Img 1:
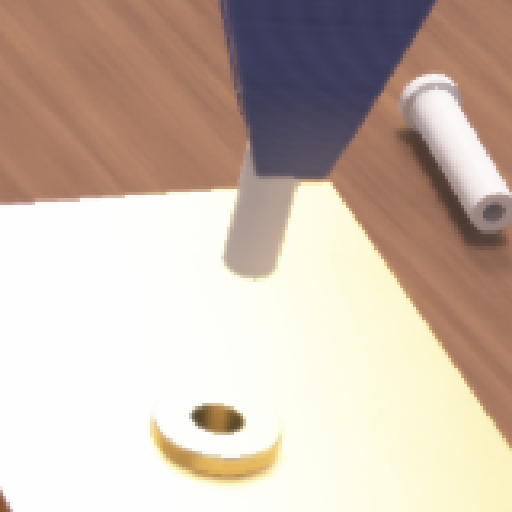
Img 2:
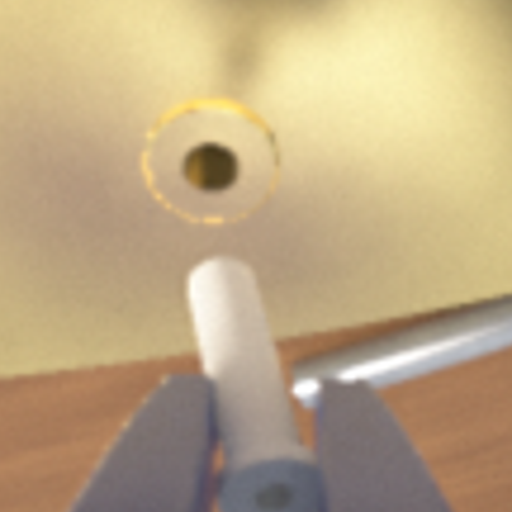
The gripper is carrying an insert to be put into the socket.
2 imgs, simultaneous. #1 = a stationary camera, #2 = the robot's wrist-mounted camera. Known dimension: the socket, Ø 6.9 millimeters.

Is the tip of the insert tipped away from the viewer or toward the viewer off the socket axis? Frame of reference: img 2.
away

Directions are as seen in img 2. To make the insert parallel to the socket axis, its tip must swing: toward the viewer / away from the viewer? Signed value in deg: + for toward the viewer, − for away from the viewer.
+2

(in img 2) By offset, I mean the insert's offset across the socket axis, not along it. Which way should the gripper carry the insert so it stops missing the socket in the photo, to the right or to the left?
It should carry it to the left.

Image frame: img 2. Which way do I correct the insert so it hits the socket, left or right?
left

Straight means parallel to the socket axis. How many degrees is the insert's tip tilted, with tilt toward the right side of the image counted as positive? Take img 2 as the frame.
-10°

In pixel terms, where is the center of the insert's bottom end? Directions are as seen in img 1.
(249, 261)

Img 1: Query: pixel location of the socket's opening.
(217, 418)

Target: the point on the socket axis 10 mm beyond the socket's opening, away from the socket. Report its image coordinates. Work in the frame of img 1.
(229, 349)

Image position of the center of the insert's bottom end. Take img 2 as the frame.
(221, 285)

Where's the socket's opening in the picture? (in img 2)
(211, 167)

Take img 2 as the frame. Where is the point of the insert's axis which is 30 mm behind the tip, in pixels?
(272, 490)

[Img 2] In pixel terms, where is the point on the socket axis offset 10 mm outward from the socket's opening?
(206, 212)

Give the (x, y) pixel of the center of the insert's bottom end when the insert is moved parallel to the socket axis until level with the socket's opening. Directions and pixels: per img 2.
(231, 167)

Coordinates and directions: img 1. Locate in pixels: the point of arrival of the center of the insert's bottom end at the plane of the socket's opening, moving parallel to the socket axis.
(220, 430)

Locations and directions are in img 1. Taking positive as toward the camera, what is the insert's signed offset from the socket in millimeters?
+2 mm

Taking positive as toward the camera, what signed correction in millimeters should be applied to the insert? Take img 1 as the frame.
-2 mm
